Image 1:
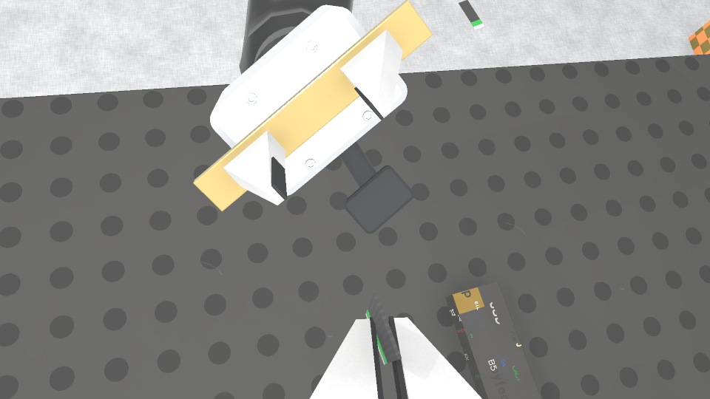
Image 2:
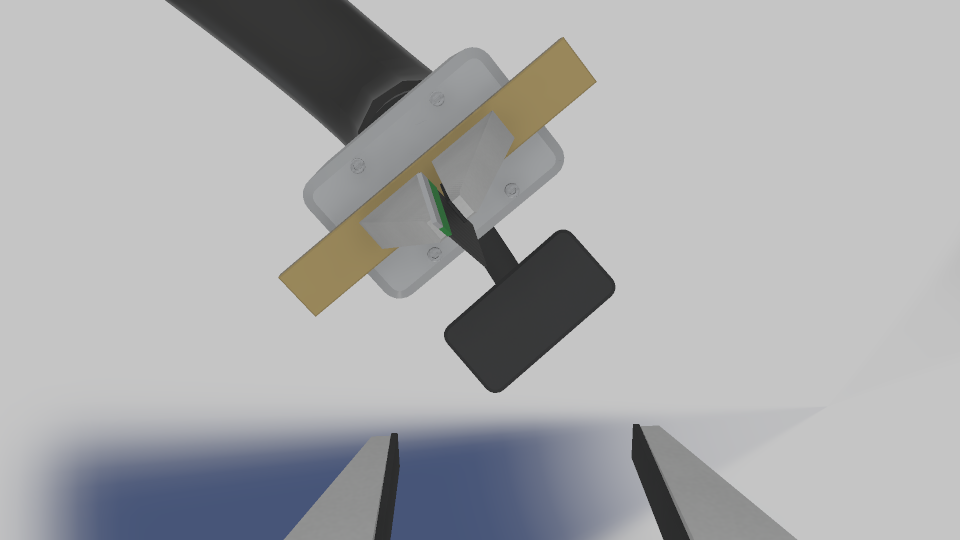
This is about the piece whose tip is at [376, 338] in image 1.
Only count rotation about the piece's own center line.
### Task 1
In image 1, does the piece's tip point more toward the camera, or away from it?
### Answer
away
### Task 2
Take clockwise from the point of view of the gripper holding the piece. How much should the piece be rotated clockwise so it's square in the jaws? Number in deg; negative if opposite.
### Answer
+18
